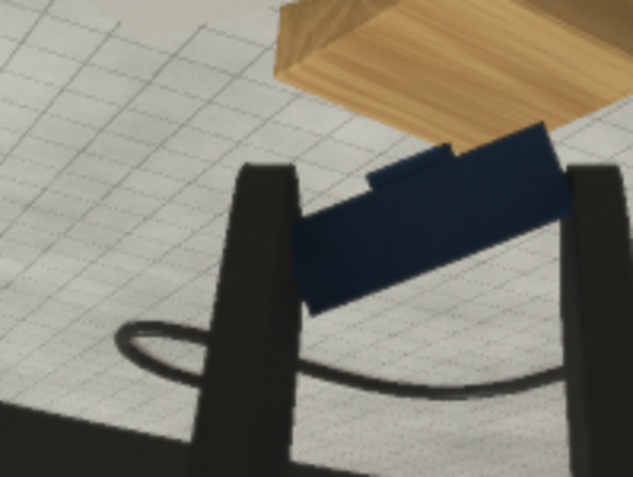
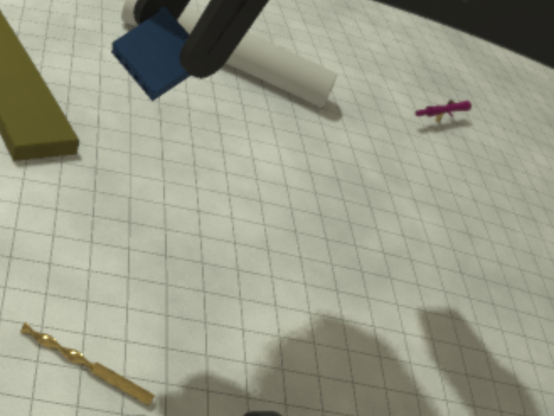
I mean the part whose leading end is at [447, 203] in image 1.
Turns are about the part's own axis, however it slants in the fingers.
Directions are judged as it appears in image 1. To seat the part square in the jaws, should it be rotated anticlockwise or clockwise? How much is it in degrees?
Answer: 22 degrees clockwise
